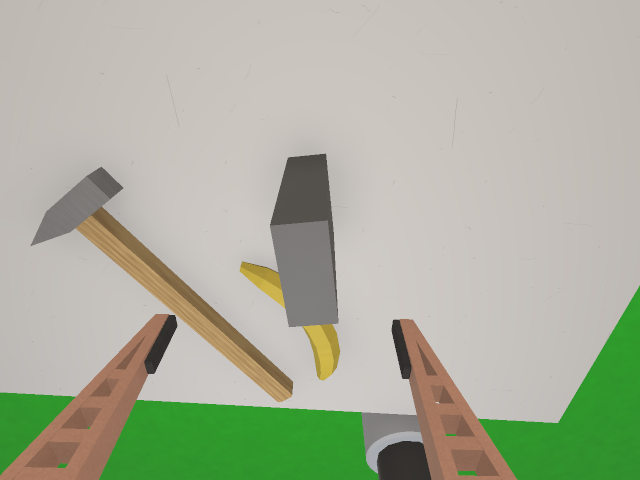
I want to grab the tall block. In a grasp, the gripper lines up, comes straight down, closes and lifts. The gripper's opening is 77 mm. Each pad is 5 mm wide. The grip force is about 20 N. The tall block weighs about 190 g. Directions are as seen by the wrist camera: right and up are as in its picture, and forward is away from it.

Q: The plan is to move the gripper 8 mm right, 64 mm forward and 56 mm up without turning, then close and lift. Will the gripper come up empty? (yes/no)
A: yes

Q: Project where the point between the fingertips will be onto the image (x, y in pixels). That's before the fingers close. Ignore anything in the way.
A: (310, 189)

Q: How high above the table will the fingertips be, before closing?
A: 88 mm

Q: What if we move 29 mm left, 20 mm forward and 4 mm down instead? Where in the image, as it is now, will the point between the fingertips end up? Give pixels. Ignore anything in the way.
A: (219, 321)

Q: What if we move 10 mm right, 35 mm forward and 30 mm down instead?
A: (314, 371)

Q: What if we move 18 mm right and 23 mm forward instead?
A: (332, 310)

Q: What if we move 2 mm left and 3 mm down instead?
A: (278, 331)
